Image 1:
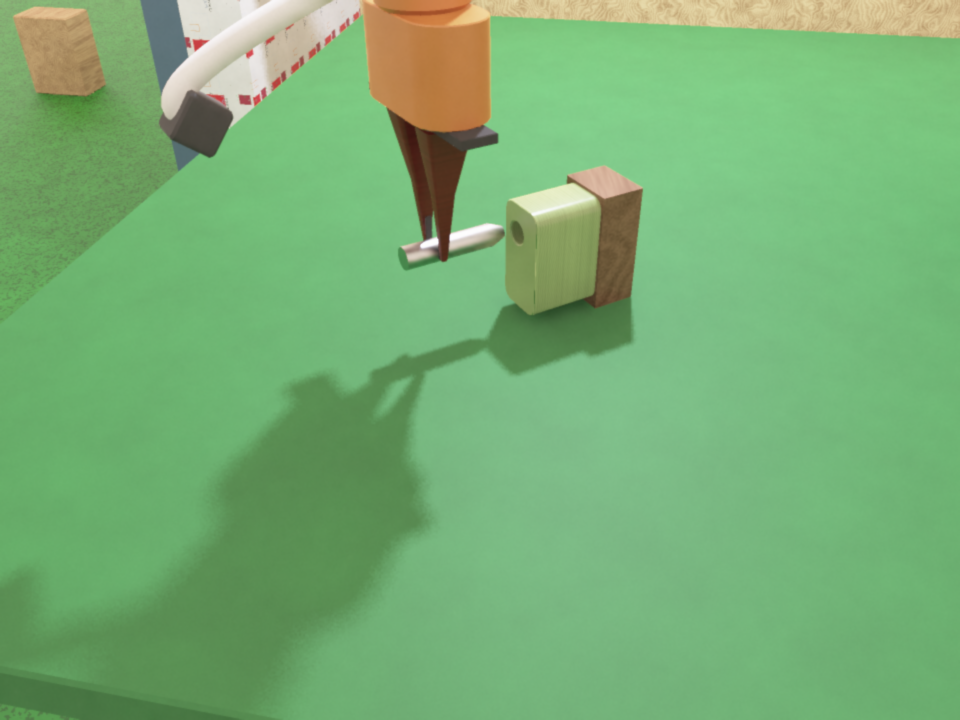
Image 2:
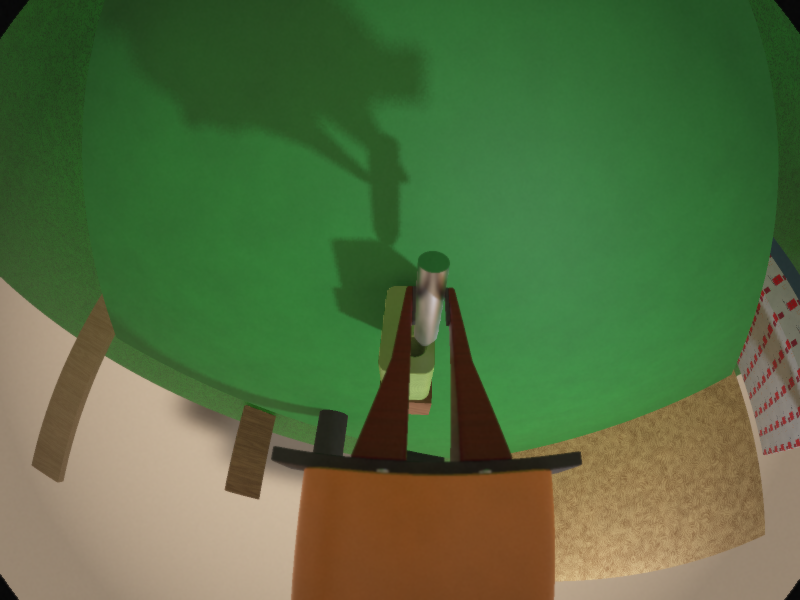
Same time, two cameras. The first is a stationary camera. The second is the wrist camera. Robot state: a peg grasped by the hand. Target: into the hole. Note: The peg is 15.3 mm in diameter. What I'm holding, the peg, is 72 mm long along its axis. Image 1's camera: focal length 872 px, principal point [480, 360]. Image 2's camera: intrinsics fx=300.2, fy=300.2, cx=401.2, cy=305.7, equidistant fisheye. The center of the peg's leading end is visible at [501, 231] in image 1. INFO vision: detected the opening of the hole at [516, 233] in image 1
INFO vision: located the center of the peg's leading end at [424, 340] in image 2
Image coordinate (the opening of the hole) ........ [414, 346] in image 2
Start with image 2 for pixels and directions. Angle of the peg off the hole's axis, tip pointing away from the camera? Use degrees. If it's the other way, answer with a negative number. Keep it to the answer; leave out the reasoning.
0

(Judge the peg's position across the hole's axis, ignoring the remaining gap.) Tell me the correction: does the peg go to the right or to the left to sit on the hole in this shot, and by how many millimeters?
To the left, 6.6 millimeters

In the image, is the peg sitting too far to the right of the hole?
Yes
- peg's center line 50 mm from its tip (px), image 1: [433, 250]
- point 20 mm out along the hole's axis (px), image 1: [490, 240]
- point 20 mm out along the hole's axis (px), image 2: [415, 329]
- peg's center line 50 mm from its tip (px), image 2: [430, 291]
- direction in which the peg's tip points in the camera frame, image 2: [0.00, 0.61, 0.79]
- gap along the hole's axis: 7.4 mm
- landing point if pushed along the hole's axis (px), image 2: [424, 346]
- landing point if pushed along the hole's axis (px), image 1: [511, 229]

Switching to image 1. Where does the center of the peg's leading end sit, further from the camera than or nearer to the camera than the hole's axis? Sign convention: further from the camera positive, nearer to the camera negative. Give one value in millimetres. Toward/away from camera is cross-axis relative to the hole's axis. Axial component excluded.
5.6
